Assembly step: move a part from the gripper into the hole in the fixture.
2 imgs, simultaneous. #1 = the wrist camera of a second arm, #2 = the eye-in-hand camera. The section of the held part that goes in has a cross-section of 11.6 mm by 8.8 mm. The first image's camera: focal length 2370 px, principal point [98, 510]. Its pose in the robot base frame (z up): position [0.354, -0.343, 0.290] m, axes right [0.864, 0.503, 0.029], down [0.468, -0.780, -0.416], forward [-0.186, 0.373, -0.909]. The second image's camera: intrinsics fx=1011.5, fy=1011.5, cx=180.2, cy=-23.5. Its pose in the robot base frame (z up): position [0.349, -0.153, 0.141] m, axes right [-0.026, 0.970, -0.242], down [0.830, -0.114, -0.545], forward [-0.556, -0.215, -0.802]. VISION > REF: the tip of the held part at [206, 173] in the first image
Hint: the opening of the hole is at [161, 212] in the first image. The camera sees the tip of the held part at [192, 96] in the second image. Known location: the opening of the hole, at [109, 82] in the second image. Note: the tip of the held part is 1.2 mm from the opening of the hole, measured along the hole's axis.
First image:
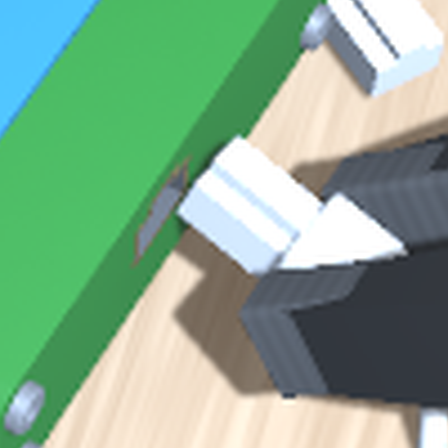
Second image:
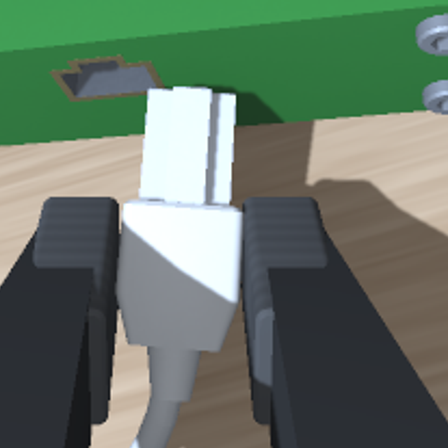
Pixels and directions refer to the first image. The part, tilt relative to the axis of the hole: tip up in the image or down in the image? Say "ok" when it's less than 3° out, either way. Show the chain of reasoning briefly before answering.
Tip at [206, 173]
10 mm back along its center line: [264, 220]
If it were straight, that would be at [272, 206]
The difference has a component of 15.8 px down in the image
At about 7.61 px/mm, that's 15.8 / 7.61 = 2.1 mm
Its back end leans asin(2.1 / 10) = 12° that way, so its tip points up in the image
Final answer: up

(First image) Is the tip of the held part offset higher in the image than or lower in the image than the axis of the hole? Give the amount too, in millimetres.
higher, 7.2 mm

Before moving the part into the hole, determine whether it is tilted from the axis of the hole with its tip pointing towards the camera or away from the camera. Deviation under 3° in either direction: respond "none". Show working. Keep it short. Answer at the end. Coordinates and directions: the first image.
If it were straight, the part would be seen about 78° from end-on
It's seen about 86° from end-on
Its back end leans 86 - 78 = 8° away from the camera, so its tip points towards the camera
Final answer: towards

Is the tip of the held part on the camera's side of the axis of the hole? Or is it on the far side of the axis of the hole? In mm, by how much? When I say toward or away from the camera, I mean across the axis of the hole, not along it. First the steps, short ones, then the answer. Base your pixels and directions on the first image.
The first image: tip at [206, 173], hole at [161, 212]
The second image: tip at [192, 96], hole at [109, 82]
Let g be the gap along the axis, d the offset away from the first image's camera, and s the offset downward in the first image
s ≈ -7.2 mm
In the first image it looks 3.1 mm out along the axis: 0.98 g + 0.22 d = 3.1
In the second image it looks 11.4 mm across the axis (right is positive): 0.76 d - 0.65 s = 11.4
Solving: g = 1.2 mm, d = 8.8 mm
Final answer: far side, 8.8 mm

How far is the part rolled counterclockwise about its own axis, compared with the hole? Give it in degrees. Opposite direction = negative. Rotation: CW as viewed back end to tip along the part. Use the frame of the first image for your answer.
-14
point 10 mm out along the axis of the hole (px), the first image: [228, 246]
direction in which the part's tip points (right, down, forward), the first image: [-0.78, -0.63, 0.01]
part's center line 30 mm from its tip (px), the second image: [175, 329]
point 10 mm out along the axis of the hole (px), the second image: [104, 150]
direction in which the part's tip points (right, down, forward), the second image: [0.07, -0.94, 0.33]
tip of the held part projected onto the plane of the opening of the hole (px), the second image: [192, 88]
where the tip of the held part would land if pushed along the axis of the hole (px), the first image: [198, 169]
